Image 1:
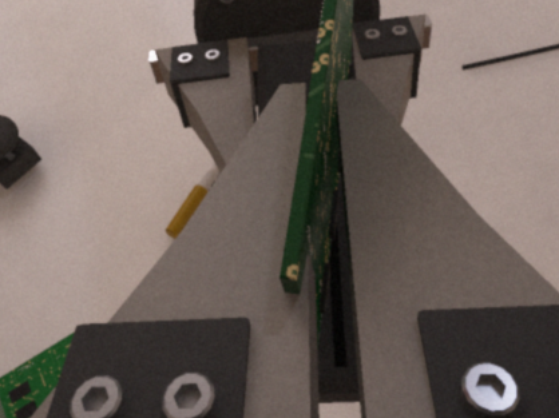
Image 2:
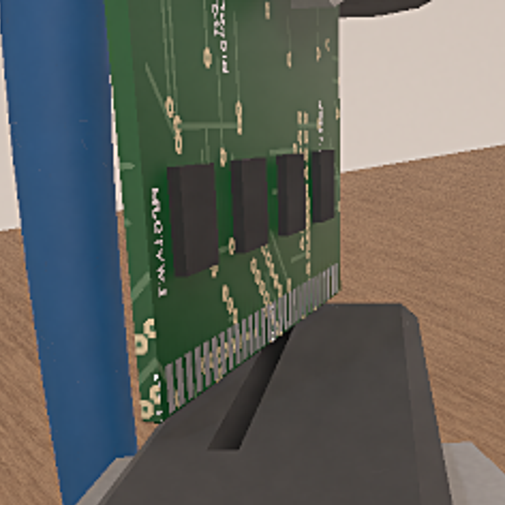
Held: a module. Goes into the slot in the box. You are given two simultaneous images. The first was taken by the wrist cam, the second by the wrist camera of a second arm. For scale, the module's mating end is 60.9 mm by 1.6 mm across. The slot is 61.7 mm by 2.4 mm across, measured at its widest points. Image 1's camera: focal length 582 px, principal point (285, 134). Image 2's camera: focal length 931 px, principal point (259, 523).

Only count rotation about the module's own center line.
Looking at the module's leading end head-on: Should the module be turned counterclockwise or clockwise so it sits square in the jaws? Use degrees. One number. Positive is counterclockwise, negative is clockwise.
-10

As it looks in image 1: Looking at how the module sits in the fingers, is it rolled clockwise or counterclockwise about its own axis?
clockwise
